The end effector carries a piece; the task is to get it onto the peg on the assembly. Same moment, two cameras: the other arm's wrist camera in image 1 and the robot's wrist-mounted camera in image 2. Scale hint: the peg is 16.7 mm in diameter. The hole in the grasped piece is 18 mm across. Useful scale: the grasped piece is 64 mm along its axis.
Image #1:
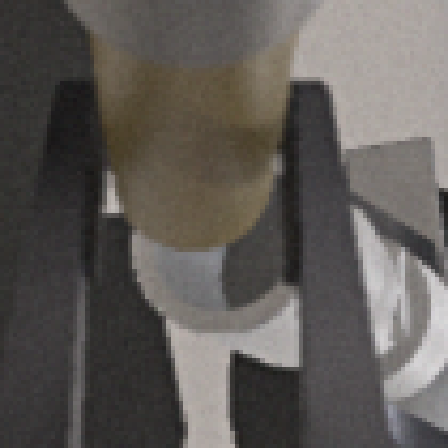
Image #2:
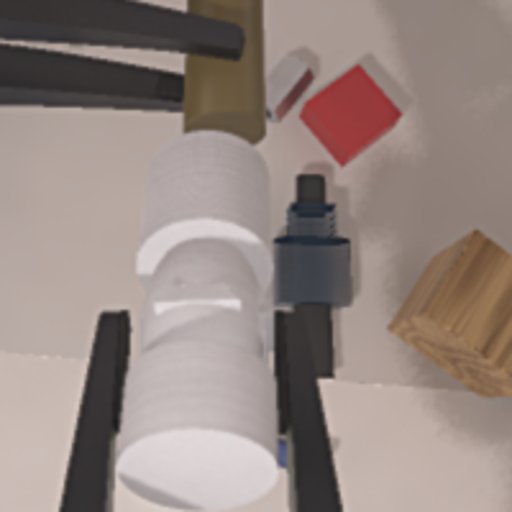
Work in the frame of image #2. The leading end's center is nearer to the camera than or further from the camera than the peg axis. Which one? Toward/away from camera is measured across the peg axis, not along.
nearer

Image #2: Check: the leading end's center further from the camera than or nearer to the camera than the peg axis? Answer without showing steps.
nearer

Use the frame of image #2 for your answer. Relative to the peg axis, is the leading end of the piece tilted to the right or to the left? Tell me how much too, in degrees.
right, 0.5°

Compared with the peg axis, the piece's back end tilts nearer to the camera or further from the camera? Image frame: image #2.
nearer

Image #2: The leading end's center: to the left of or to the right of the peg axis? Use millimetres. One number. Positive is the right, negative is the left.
-3

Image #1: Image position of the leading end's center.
x=224, y=233

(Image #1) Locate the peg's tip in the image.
x=192, y=175

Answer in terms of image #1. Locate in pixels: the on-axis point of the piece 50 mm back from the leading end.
x=356, y=311

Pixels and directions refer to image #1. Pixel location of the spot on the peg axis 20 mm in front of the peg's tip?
x=192, y=227

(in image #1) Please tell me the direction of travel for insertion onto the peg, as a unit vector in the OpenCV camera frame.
[0.01, -0.32, -0.95]

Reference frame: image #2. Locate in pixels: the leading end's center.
x=208, y=178

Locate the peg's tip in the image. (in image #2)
x=224, y=131

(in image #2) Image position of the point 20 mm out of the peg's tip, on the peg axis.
x=223, y=223

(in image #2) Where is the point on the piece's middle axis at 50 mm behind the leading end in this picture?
x=200, y=394

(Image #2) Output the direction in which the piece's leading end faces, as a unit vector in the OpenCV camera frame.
[0.03, -0.77, 0.64]

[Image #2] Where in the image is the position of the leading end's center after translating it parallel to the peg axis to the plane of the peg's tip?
x=208, y=122

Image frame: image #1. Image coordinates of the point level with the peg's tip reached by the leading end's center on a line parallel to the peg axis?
x=227, y=201

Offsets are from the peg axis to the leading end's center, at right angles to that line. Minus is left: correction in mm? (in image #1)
-4 mm

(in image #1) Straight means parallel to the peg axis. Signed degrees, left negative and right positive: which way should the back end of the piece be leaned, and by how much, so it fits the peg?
-23.8°
